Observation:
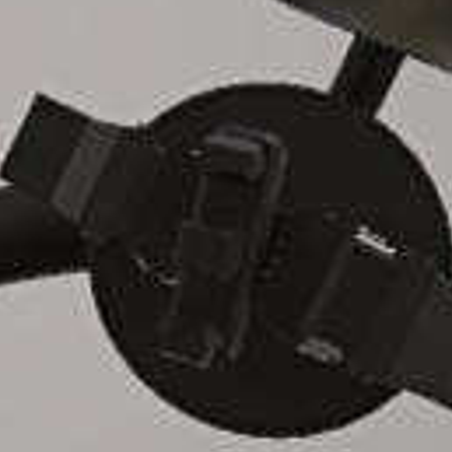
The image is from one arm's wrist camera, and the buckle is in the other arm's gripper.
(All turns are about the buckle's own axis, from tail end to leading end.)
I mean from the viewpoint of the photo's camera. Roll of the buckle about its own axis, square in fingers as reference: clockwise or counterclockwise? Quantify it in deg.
counterclockwise, 12°
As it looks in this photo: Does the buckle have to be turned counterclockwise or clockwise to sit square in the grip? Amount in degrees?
clockwise, 12°
